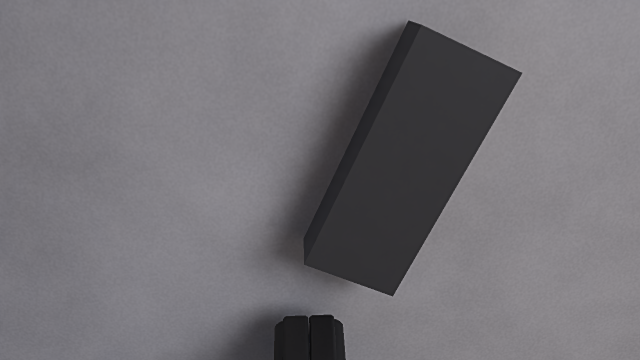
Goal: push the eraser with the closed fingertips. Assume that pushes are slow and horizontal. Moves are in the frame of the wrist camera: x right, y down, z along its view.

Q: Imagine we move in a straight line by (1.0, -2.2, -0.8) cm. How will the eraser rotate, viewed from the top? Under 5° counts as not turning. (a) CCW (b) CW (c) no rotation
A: c

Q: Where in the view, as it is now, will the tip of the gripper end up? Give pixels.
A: (352, 253)

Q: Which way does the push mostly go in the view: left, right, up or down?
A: up

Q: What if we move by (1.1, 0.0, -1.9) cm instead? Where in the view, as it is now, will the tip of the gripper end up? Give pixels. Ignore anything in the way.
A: (359, 359)
